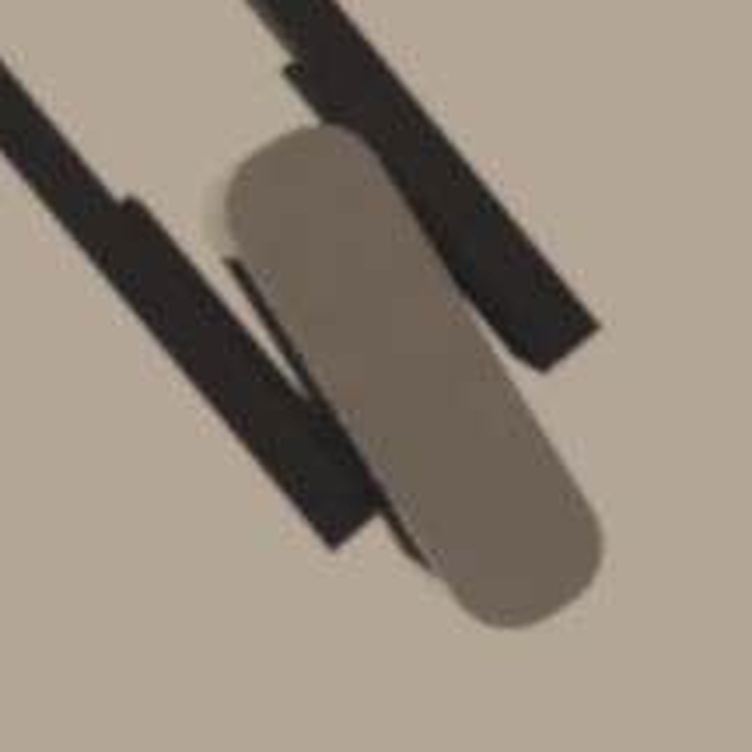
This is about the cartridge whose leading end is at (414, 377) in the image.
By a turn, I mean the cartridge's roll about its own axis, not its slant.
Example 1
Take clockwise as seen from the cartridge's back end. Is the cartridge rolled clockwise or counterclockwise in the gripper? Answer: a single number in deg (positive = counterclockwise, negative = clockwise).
8
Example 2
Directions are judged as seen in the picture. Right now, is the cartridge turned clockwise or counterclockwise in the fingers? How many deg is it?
clockwise, 8°
